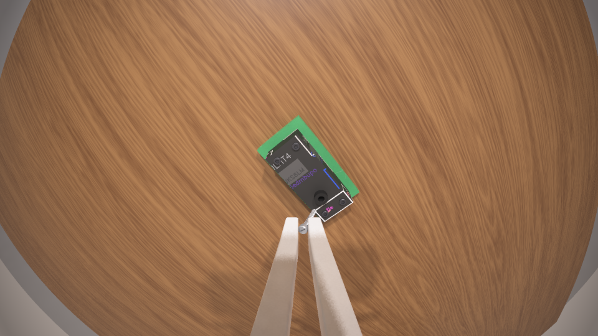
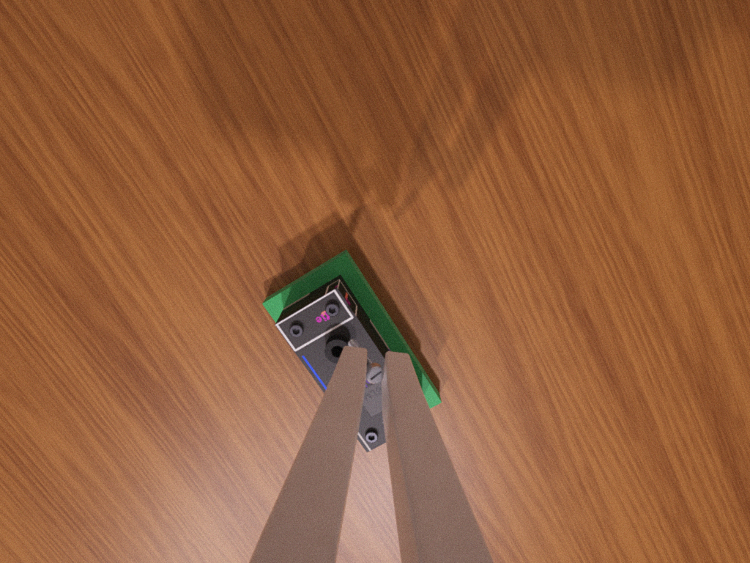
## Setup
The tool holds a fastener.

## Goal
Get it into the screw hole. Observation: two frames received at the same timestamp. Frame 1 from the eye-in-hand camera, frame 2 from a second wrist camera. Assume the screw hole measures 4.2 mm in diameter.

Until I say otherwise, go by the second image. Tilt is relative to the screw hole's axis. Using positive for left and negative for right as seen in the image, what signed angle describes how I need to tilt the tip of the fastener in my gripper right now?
-20.8°
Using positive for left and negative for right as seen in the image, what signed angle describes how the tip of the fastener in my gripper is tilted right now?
20.8°
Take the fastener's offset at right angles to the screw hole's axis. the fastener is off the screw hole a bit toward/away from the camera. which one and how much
toward, 6.1 mm
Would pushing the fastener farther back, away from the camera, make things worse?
No
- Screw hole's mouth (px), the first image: x=321, y=199
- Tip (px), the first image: x=314, y=210
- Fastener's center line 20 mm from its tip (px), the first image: x=303, y=227
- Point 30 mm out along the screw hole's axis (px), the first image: x=325, y=225
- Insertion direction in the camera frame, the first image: [0.00, -0.36, 0.93]
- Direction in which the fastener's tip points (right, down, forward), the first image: [0.35, -0.34, 0.87]
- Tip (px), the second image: x=352, y=342
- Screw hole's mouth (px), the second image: x=337, y=351
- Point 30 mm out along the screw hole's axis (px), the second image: x=329, y=395
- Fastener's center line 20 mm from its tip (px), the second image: x=372, y=371
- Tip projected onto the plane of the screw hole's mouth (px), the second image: x=352, y=337
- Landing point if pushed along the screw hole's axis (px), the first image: x=314, y=207
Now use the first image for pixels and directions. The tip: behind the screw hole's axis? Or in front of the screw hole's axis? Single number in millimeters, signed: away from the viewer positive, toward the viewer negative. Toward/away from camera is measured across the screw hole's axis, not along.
5.2
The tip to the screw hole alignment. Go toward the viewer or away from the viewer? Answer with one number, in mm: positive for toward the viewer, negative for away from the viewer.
5.2
